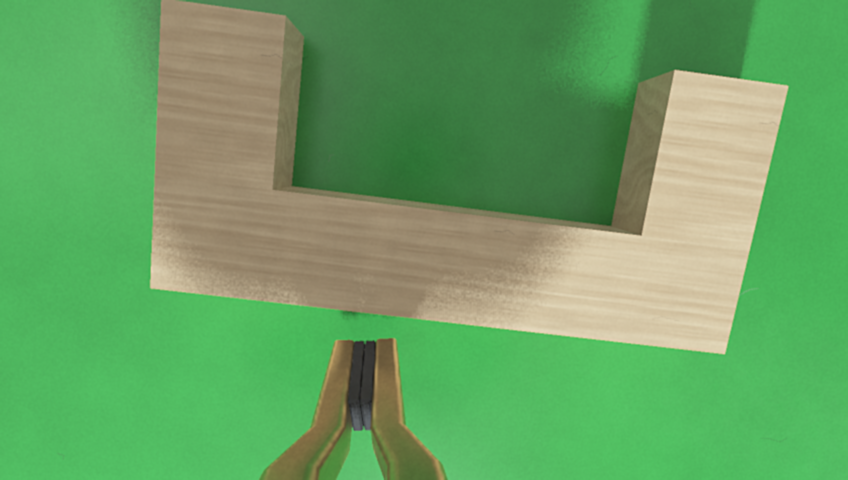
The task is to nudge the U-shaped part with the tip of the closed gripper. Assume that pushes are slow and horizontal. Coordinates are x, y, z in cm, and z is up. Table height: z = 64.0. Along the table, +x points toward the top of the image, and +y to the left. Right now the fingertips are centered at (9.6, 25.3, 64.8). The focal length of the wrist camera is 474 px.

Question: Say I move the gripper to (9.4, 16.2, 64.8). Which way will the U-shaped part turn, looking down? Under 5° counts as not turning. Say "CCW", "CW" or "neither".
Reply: neither

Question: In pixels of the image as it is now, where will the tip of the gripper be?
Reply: (762, 359)
